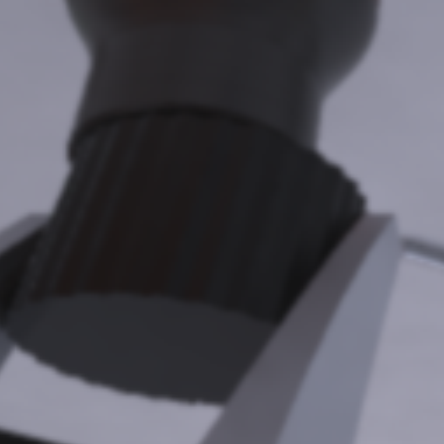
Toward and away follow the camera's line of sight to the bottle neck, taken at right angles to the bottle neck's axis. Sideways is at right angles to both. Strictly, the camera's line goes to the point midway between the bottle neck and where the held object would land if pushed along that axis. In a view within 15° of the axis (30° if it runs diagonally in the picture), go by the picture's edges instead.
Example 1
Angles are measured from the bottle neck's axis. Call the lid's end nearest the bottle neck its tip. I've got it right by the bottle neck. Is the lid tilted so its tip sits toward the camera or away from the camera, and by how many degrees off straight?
Tip toward the camera, 4°
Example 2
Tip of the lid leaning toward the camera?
Yes
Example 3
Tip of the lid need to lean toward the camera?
No
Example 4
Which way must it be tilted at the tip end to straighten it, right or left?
left
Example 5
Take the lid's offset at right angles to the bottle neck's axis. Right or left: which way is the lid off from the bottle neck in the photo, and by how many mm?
Right, 5.3 mm
